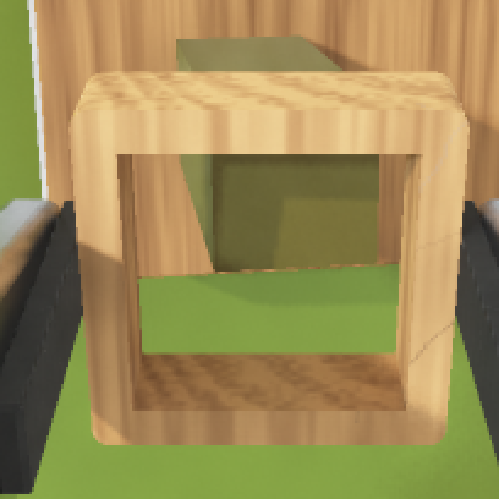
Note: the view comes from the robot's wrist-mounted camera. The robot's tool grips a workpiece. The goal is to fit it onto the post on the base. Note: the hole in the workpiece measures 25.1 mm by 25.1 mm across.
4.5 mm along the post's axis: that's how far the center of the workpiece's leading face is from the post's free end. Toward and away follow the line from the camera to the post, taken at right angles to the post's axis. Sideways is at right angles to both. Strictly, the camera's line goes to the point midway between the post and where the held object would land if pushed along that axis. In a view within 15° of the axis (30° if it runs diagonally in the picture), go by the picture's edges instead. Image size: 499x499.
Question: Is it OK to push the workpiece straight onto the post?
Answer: Not yet. Swing the workpiece's back end 10.8 degrees to the right and 3.2 degrees nearer to the camera, pivoting on its leading end. Move the workpiece 4.6 mm to the right. Then push it straight on.
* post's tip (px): [296, 187]
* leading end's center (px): [269, 238]
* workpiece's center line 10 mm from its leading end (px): [269, 286]
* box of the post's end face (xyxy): [210, 101, 380, 272]
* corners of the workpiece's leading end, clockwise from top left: [84, 71], [453, 71], [431, 385], [106, 385]
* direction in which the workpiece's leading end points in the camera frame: [0.00, -0.45, 0.89]
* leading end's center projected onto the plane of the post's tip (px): [262, 225]
